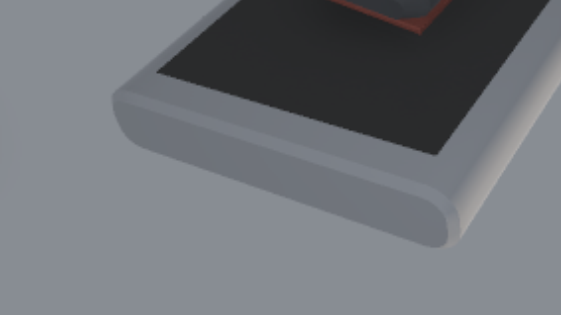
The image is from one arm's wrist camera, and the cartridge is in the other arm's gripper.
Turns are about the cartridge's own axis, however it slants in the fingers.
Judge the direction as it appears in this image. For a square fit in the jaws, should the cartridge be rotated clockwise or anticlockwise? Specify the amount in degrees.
Clockwise, 9°
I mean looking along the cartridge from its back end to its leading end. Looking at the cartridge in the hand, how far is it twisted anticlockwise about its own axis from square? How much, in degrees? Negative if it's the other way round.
-9
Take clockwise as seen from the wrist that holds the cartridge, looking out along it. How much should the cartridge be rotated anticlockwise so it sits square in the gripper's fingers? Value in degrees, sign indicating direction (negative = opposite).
9
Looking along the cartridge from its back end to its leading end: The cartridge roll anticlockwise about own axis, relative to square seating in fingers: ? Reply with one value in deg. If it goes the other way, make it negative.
-9
